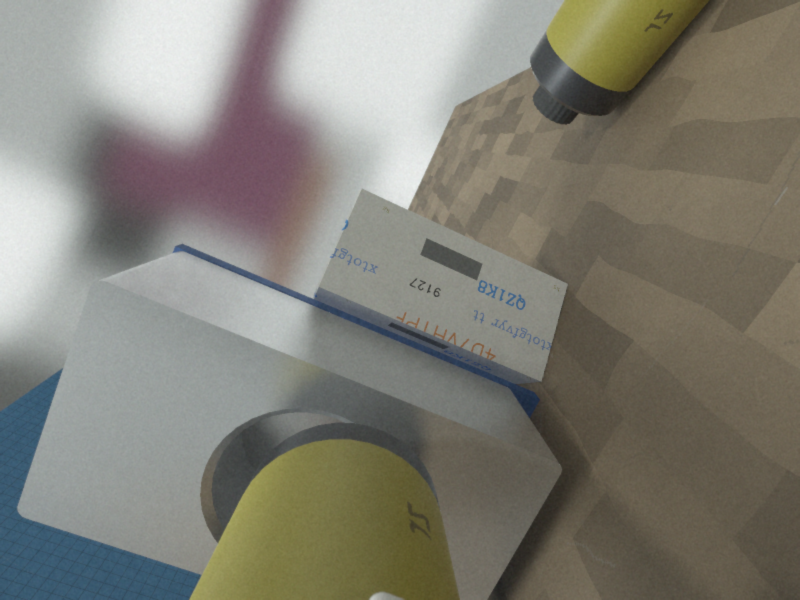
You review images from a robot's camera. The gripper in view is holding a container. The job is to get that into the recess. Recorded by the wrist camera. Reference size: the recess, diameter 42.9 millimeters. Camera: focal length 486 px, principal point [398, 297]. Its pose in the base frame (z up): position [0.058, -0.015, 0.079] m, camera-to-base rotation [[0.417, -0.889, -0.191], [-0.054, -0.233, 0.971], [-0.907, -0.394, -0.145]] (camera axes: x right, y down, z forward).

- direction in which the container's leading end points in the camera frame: [-0.04, -0.14, 0.99]
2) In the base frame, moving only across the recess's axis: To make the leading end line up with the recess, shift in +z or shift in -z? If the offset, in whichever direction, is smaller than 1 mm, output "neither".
+z
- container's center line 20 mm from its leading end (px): [334, 574]
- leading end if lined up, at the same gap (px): [294, 529]
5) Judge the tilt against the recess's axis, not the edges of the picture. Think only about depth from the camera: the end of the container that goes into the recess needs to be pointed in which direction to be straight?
Toward the camera
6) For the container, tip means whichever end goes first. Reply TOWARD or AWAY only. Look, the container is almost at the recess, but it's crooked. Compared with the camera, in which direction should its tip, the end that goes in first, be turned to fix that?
TOWARD
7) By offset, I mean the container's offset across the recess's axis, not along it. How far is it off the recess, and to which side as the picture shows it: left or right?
10 mm to the right
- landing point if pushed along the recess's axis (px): [345, 480]
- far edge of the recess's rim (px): [290, 574]
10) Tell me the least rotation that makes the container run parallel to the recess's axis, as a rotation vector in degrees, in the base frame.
[3, 0, -5]
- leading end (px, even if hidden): [342, 509]
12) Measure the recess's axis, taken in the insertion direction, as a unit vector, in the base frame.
[0.00, 1.00, 0.00]
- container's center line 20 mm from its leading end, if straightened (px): [336, 583]
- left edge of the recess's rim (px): [209, 488]
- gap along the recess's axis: 10 mm
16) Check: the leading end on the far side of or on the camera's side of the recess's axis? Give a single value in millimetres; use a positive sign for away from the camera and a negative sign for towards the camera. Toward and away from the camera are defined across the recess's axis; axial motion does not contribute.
-6
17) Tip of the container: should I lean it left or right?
Left.
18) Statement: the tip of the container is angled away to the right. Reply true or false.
true
